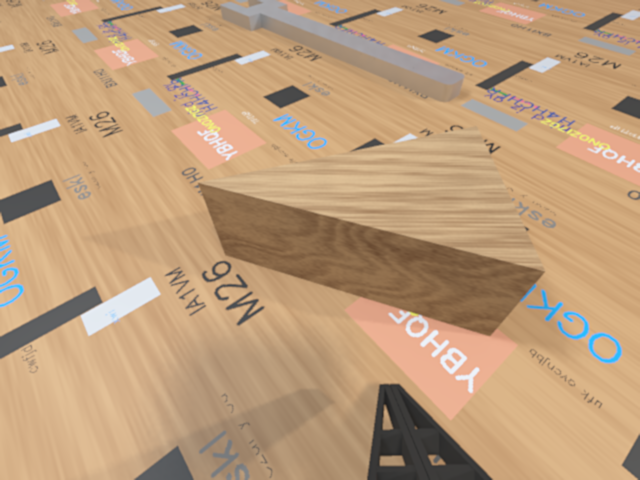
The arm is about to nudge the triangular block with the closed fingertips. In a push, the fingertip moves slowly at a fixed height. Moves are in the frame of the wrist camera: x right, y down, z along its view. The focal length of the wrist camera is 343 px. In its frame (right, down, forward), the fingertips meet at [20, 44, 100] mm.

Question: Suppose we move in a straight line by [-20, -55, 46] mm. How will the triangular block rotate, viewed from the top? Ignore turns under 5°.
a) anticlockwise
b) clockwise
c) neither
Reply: b
